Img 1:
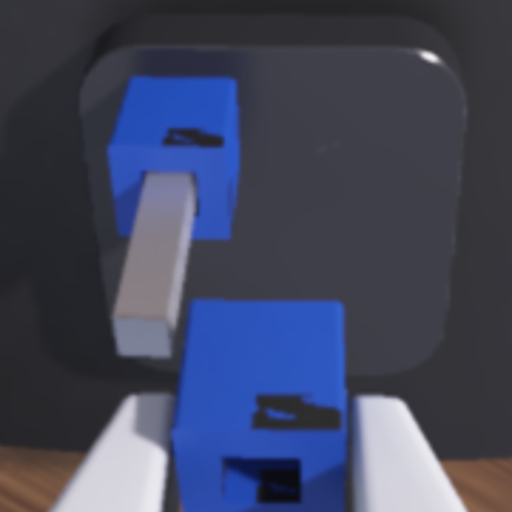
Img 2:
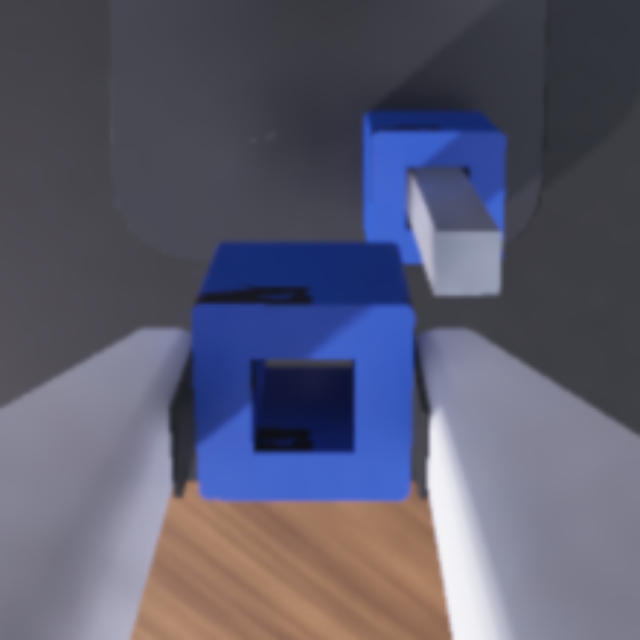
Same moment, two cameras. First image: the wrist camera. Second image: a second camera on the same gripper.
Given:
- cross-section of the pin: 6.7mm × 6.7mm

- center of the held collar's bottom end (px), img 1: [267, 352]
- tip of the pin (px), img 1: [142, 337]
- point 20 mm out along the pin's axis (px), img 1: [118, 460]
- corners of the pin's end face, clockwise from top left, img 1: [112, 317], [166, 320], [170, 357], [118, 354]
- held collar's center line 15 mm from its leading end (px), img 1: [262, 449]
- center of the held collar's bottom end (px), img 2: [308, 326]
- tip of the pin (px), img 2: [468, 263]
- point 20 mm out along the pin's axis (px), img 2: [498, 329]
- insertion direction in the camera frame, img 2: [-0.01, -0.17, 0.99]
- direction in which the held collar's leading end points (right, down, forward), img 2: [0.00, -0.17, 0.99]
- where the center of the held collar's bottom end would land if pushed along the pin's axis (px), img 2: [309, 306]
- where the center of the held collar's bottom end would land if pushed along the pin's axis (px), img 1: [269, 316]
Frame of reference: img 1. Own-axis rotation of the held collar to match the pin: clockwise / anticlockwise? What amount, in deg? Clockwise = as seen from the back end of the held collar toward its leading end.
0°
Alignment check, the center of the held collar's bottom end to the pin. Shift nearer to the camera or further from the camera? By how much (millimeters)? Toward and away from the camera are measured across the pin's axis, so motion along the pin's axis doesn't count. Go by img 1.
further, 7 mm
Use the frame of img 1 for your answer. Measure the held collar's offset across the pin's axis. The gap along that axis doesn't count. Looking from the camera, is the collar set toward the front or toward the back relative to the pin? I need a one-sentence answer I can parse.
It is set toward the front.
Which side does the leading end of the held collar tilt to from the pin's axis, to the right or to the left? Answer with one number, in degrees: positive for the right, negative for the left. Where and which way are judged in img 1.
-1
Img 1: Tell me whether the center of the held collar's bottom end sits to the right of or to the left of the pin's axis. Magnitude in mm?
right, 15 mm
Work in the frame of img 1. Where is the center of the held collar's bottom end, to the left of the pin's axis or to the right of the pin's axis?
right
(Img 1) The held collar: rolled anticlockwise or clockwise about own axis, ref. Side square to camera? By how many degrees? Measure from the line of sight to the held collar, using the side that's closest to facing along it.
anticlockwise, 3°
